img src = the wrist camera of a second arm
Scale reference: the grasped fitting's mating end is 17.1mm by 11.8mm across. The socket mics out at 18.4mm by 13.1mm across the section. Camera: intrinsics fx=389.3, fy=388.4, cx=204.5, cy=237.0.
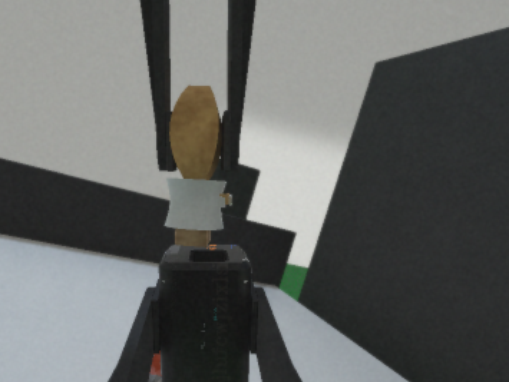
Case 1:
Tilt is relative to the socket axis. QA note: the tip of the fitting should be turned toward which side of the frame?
Right

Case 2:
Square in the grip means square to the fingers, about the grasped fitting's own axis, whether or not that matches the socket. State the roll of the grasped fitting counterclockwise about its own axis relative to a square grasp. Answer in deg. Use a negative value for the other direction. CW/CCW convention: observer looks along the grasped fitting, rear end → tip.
-5

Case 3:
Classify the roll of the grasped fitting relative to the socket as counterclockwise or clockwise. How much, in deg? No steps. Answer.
Clockwise, 5°

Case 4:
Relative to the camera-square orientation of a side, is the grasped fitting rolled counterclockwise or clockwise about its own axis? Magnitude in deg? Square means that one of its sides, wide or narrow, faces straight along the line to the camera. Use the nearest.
Clockwise, 6°

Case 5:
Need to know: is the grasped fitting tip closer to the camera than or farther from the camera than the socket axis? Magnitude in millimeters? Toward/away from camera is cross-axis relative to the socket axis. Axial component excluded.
Can't tell exactly from this view: somewhere between 6.0 mm closer and 5.0 mm farther. I'd look again from closer, or from another side.

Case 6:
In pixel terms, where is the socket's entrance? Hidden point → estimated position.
[208, 255]

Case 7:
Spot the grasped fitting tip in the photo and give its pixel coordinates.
[193, 243]

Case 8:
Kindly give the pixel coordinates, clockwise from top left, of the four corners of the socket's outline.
[192, 250], [224, 250], [227, 261], [190, 261]

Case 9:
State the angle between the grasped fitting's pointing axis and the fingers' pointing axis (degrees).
4°

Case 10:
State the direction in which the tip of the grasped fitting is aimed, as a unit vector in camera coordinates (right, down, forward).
[-0.06, 0.99, 0.13]

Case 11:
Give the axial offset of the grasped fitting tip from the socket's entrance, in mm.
4.7 mm

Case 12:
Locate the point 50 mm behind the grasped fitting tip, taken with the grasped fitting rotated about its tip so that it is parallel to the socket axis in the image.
[192, 104]

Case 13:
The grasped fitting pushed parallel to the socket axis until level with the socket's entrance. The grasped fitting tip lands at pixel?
[193, 255]

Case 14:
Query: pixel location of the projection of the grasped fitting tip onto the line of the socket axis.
[208, 243]
